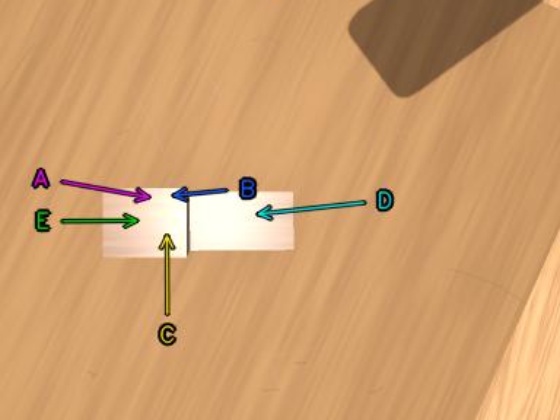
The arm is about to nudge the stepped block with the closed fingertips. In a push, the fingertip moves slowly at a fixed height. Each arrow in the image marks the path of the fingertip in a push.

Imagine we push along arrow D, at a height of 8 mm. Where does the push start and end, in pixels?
From (364, 202) to (258, 214)

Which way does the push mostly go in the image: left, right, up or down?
left

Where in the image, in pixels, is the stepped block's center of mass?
(172, 221)

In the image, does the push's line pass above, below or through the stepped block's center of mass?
Through it

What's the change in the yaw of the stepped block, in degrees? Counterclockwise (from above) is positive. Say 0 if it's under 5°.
0
